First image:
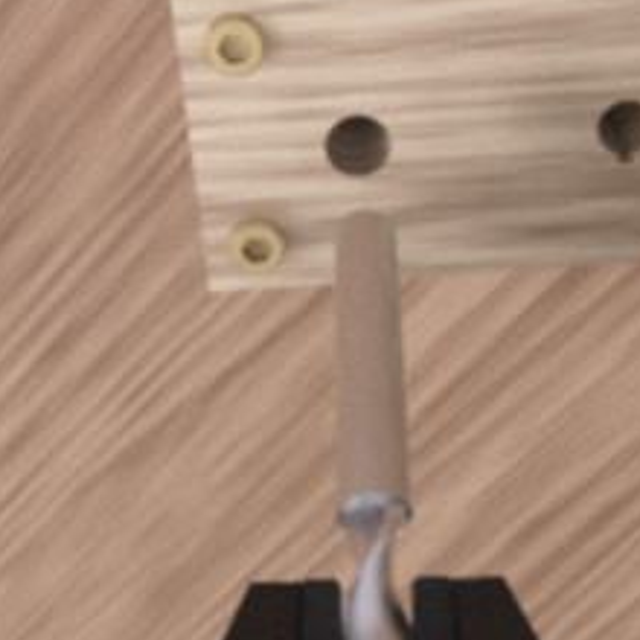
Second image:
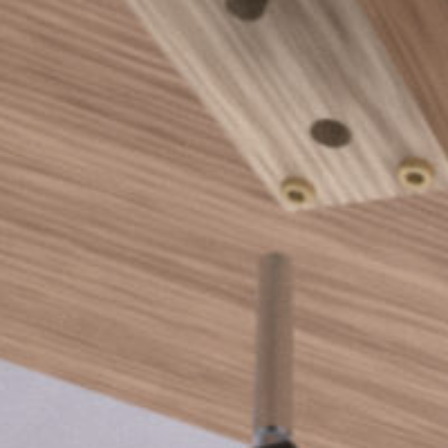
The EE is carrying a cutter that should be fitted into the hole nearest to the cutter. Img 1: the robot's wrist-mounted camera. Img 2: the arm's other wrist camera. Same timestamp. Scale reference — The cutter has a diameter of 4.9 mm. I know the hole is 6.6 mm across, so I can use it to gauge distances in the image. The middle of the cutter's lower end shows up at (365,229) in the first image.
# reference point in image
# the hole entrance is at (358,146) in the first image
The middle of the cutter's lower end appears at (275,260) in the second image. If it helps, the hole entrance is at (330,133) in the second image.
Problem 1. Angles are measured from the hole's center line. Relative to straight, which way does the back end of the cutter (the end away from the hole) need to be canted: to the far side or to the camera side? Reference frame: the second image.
Far side
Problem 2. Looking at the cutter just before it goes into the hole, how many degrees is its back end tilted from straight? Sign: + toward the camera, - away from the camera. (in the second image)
+8°
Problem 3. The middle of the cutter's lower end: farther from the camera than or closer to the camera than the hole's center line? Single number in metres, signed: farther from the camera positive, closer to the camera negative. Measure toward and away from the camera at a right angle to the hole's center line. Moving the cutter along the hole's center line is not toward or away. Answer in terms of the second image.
+0.002
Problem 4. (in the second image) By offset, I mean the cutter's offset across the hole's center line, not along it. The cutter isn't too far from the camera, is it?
Yes, it is.
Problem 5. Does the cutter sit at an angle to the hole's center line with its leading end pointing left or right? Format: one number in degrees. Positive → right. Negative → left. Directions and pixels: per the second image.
-12
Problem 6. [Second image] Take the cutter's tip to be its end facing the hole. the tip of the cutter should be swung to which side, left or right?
right
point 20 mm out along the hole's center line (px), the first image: (366,243)
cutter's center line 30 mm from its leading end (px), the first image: (376,561)
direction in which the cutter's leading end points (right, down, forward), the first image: [-0.01, -0.66, 0.75]
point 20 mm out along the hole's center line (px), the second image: (300,238)
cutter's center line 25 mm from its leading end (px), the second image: (273,422)
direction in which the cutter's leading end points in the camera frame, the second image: [0.00, -0.72, 0.69]
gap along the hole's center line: 0.024 m
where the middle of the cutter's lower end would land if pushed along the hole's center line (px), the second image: (312,137)
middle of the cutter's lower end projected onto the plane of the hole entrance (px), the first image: (355,115)
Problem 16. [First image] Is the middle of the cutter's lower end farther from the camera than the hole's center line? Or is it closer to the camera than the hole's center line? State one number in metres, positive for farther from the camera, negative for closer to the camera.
-0.003
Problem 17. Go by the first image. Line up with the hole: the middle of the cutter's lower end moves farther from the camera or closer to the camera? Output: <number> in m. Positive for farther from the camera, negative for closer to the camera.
+0.003
